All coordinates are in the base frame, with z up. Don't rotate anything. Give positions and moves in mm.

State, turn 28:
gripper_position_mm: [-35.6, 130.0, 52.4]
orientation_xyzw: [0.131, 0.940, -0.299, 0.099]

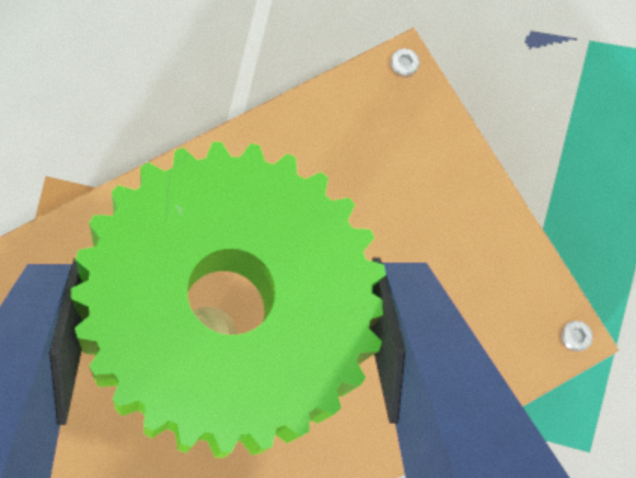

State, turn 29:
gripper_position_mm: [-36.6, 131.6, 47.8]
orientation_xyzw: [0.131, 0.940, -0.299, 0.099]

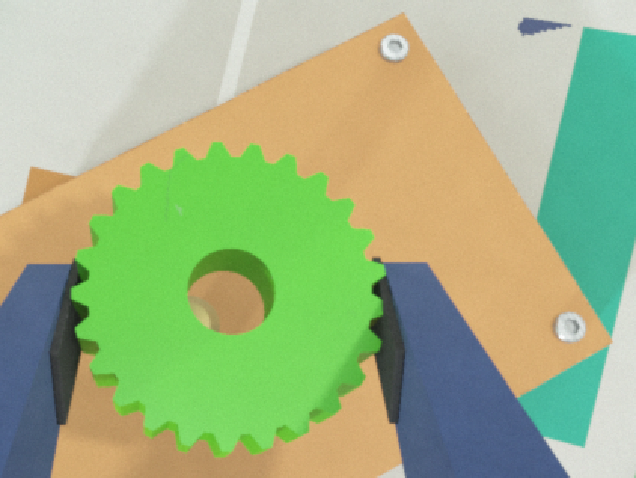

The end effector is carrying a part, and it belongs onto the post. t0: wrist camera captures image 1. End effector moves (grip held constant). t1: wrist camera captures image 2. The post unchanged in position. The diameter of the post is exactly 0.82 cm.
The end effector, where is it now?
[-36.6, 131.6, 47.8]
